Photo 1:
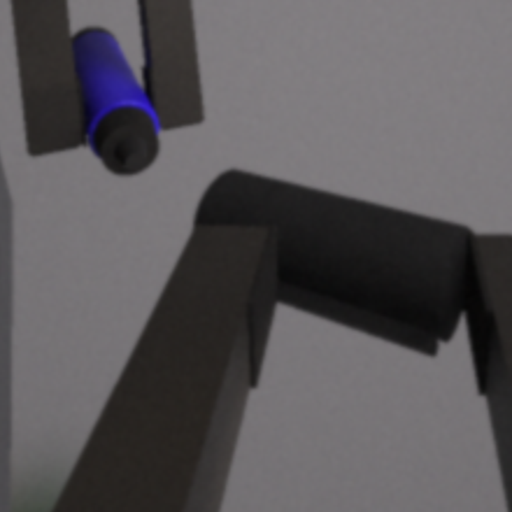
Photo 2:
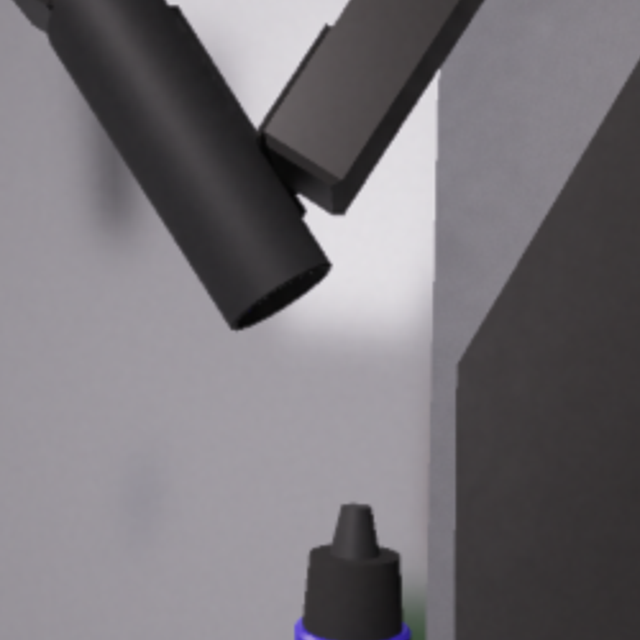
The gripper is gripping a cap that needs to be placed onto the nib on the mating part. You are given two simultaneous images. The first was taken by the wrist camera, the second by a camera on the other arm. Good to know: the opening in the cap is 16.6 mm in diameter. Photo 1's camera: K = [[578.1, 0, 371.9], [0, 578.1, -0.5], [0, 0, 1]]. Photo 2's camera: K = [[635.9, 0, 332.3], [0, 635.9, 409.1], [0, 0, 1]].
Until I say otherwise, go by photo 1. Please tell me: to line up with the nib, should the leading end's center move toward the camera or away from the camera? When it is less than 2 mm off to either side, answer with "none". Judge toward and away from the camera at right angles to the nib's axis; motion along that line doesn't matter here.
Toward

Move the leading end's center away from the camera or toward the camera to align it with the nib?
Toward

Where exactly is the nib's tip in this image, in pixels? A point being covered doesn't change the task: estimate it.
(135, 162)

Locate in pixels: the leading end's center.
(222, 214)

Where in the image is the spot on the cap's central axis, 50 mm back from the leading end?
(454, 281)

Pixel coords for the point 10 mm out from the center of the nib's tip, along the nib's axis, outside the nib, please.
(142, 181)

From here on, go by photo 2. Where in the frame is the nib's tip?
(356, 506)

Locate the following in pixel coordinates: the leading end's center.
(282, 299)

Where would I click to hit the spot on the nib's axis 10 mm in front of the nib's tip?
(358, 440)

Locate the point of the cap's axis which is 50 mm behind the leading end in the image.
(106, 20)

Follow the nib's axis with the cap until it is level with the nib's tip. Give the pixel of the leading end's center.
(276, 502)

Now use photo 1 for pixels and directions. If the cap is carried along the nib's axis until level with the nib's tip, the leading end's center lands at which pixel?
(187, 151)

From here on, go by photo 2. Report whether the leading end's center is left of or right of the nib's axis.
Left

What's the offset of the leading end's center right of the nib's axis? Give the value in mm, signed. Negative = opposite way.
-12
